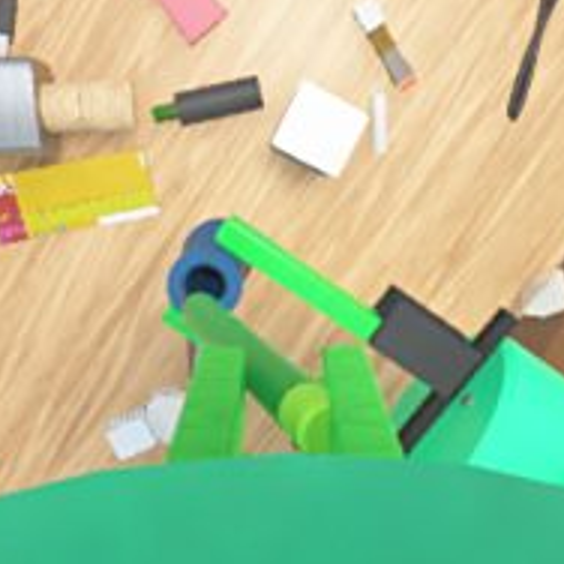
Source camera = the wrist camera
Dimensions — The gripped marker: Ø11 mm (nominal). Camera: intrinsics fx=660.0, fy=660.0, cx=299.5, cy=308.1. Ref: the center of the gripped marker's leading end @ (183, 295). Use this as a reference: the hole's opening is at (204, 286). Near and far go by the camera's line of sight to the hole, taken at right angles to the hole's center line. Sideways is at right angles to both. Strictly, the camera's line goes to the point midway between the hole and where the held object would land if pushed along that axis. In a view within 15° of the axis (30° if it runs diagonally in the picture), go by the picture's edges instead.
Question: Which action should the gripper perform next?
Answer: Tilt the gripped marker's back end 18 degrees left and 12 degrees to the far side, pivoting on its leading end. Shift the gripped marker 4.9 mm right and 4.8 mm to the near side. Then slide it straight in.
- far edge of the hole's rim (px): (195, 305)
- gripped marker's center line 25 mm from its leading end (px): (203, 314)
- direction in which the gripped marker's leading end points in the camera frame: [-0.39, -0.24, 0.89]
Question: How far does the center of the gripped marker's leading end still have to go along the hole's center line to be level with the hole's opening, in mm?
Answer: Unclear at this size: probably 0 to 11 mm. A closer look would settle it.
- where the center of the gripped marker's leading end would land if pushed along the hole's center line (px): (184, 293)
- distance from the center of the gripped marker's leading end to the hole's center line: 6.9 mm
